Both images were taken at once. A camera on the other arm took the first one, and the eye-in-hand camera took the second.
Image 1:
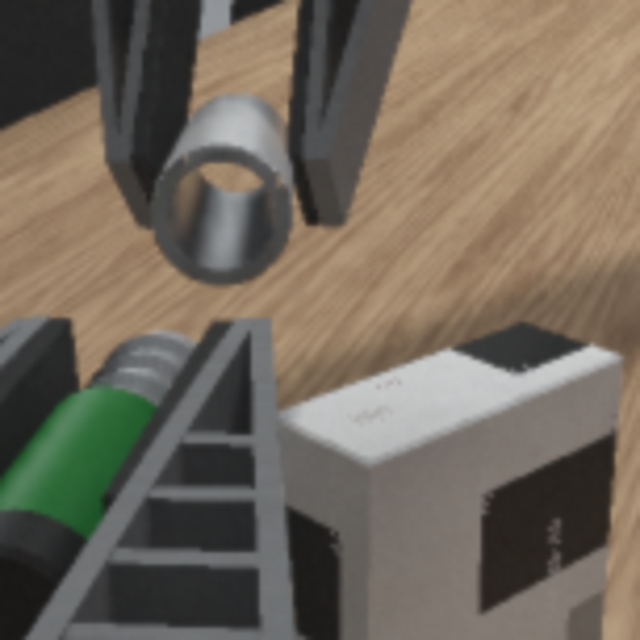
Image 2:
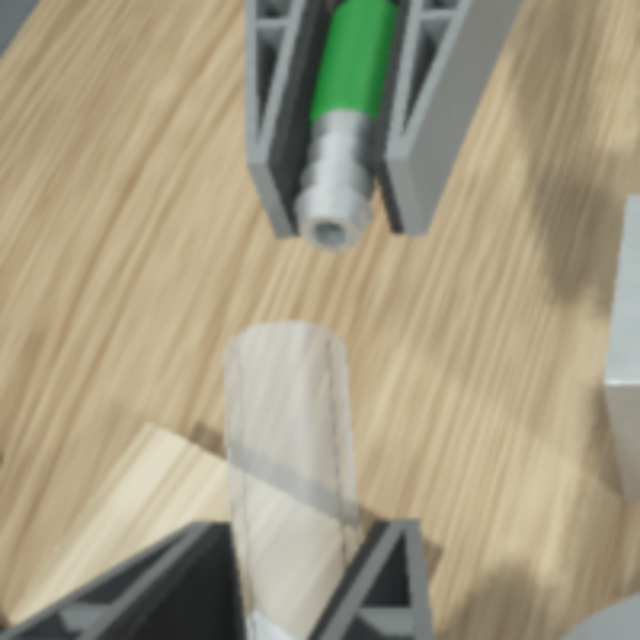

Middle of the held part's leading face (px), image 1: [221, 216]
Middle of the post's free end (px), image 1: [168, 374]
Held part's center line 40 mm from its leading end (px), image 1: [235, 157]
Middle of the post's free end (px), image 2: [329, 234]
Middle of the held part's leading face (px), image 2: [284, 350]
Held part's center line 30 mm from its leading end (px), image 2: [298, 583]
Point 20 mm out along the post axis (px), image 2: [308, 357]
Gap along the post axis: 24 mm
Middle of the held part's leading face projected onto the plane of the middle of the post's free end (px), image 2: [312, 196]
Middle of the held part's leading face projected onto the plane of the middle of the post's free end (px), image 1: [165, 288]
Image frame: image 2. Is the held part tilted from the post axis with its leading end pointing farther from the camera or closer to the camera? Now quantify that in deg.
Closer, 1.1°
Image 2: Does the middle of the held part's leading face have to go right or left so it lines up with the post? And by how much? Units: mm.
Right, 3 mm
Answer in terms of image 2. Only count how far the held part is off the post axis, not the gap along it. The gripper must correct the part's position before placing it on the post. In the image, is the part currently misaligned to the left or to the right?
To the left
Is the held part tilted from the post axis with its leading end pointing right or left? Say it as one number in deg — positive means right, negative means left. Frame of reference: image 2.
-10.9
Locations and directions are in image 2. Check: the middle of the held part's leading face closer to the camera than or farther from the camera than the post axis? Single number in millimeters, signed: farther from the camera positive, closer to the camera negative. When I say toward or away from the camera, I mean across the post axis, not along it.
-8
